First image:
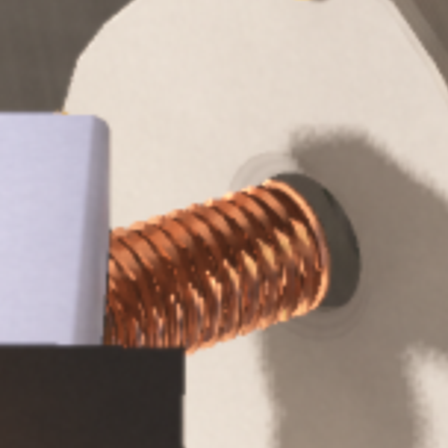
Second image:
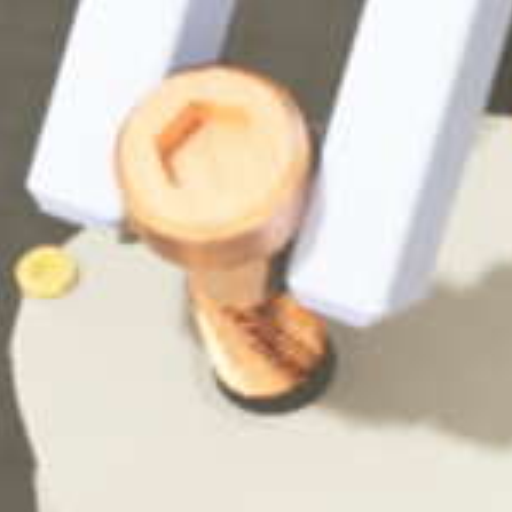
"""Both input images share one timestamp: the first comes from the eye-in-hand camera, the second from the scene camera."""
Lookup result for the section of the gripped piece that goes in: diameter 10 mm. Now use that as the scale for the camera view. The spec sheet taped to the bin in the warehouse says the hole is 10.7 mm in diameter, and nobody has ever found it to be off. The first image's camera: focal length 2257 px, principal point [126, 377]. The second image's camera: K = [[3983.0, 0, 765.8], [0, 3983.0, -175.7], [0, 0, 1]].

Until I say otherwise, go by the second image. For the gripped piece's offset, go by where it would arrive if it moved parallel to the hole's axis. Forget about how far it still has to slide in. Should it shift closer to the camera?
Yes
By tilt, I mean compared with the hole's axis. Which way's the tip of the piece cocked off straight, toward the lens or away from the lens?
Away
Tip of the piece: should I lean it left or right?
Left.
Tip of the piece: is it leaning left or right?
Right.
